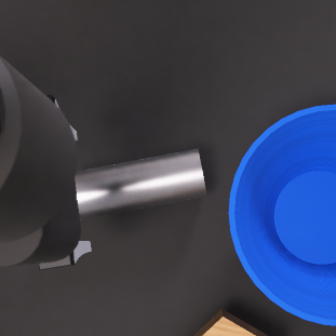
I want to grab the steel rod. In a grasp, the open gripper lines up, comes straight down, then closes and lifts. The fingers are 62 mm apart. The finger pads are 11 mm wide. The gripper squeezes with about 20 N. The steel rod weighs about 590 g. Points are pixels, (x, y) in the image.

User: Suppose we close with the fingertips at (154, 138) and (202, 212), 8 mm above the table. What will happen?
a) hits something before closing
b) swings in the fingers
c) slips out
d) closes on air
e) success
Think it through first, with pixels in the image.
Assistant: Way in: clear.
The fingers overlap it by 25 mm from their tips.
Width at the pads: 38 mm
Once gripped, the pads press on it about 20° from head-on.
Weight: about 590 g
Center of mass: (138, 184), 29 mm horizontally from the middle of where it's gripped
That's more twist than the pads can resist.
Answer: b
